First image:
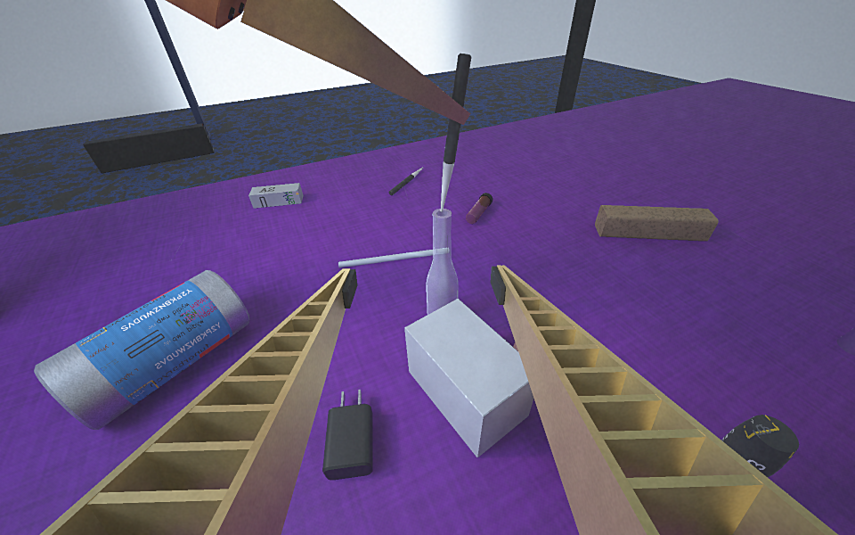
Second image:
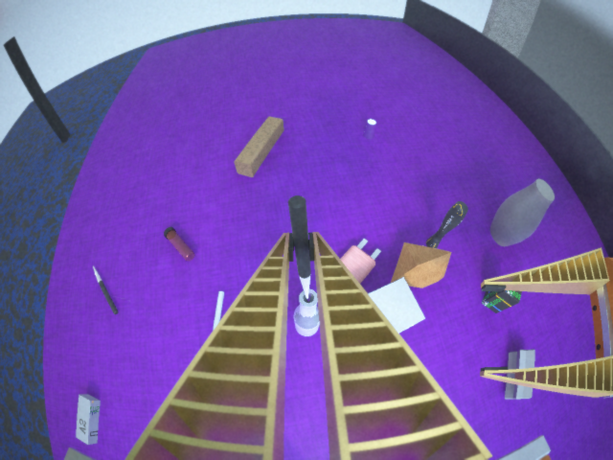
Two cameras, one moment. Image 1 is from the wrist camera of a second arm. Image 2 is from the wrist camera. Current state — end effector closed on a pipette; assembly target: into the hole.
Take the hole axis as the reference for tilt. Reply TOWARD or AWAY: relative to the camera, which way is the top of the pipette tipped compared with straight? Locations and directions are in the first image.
AWAY
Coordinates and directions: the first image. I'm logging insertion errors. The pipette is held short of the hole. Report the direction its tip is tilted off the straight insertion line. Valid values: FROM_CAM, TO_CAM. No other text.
TO_CAM
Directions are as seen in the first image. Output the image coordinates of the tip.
[441, 211]
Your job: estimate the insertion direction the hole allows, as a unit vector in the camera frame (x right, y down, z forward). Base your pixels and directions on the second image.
[0.00, 0.49, 0.87]
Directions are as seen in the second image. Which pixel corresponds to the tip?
[307, 297]
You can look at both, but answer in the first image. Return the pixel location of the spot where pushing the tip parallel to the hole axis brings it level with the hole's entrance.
[441, 212]
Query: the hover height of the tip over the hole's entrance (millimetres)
1.3 mm
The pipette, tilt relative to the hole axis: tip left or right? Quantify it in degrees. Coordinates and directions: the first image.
Left, 8 deg
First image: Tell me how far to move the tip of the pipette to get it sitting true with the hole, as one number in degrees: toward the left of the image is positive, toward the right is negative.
-8°
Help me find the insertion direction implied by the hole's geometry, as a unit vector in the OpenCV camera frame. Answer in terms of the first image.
[0.03, 0.77, 0.64]
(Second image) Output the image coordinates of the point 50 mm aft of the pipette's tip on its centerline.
[303, 261]
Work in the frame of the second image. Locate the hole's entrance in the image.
[308, 297]
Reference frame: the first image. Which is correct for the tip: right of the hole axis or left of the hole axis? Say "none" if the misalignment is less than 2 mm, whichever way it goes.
none
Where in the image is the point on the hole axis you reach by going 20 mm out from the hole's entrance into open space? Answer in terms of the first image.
[442, 188]
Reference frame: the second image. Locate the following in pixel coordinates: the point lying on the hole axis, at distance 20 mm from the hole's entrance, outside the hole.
[309, 289]
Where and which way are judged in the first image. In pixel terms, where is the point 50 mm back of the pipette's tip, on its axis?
[452, 141]
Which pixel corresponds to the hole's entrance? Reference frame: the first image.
[442, 213]
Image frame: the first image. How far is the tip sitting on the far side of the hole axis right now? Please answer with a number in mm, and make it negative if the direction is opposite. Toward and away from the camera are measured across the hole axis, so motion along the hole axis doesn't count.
1.0
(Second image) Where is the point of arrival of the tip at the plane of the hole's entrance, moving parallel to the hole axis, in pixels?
[307, 297]
